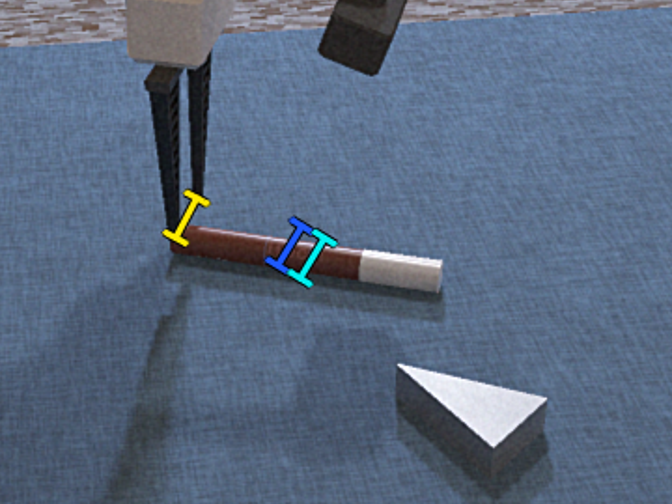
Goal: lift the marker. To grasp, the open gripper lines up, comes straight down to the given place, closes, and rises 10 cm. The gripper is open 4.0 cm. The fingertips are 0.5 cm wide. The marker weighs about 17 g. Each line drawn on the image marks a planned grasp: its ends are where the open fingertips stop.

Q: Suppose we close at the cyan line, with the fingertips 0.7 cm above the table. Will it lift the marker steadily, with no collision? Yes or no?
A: Yes
